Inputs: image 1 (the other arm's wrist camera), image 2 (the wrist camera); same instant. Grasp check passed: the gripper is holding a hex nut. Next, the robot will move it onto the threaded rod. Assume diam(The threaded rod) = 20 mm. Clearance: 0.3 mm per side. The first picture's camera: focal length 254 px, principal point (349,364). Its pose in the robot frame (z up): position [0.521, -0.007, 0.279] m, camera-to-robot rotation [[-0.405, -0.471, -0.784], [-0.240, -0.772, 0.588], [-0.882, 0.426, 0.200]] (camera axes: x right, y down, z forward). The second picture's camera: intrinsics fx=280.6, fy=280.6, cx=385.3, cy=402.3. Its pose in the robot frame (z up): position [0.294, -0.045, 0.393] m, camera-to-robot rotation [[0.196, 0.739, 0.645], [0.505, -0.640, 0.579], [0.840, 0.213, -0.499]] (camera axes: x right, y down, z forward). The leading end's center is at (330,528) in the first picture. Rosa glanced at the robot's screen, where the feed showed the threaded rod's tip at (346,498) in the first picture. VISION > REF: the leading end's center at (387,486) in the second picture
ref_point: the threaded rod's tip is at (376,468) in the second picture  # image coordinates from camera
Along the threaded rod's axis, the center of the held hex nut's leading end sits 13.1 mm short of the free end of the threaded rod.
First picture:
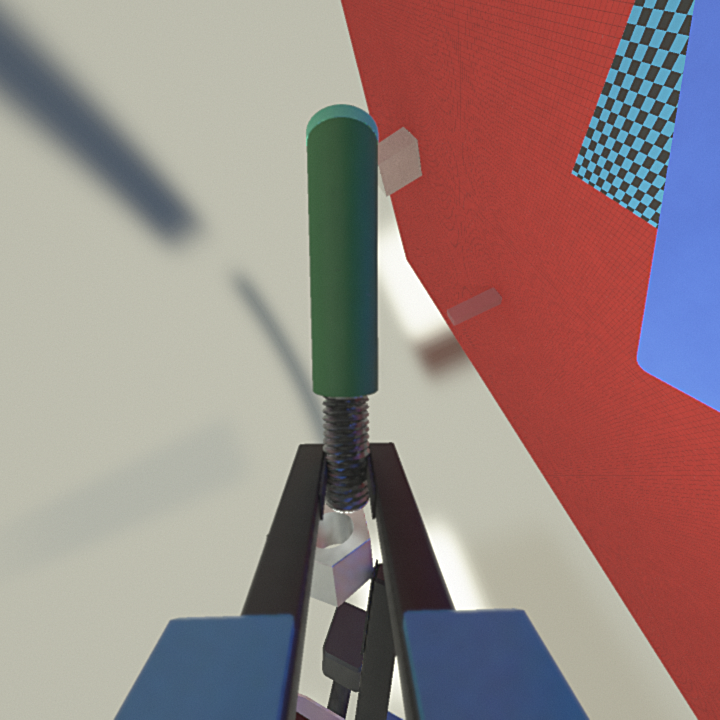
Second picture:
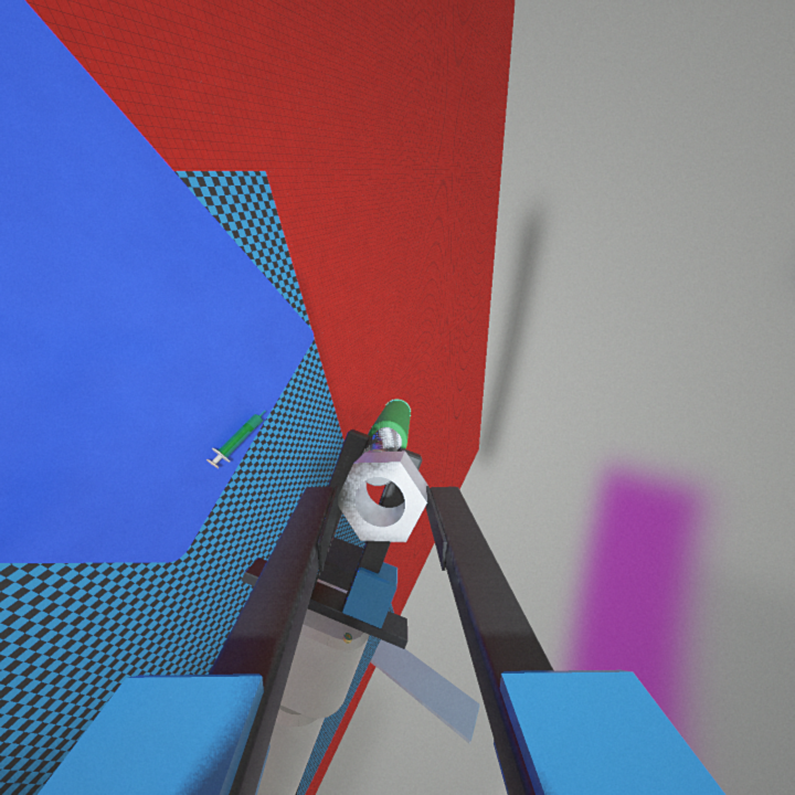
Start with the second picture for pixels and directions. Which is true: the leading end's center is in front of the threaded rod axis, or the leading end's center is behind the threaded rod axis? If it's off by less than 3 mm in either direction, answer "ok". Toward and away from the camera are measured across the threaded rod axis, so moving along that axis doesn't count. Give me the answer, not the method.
ok

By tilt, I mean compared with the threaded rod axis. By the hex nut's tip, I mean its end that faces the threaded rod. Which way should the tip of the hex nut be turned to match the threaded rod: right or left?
Left

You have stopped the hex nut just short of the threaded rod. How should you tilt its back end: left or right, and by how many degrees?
Right, 6°

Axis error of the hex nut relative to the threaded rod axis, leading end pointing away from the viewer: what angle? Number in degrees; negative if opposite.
3

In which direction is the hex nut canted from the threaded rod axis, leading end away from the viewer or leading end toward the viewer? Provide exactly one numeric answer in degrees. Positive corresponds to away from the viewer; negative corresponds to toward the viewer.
3

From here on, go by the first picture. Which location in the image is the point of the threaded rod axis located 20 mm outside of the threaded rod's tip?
(347,542)

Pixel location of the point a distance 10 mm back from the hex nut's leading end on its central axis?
(333,549)

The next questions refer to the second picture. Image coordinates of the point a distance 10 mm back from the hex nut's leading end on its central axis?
(383,495)

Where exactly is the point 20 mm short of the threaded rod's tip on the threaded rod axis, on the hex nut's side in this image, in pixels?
(370,486)

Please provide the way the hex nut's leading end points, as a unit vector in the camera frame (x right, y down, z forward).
[0.19, -0.08, 0.98]

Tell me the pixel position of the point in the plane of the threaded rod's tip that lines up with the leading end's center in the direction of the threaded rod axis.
(390,474)

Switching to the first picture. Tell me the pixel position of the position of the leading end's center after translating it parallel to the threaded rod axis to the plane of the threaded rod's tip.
(329,499)
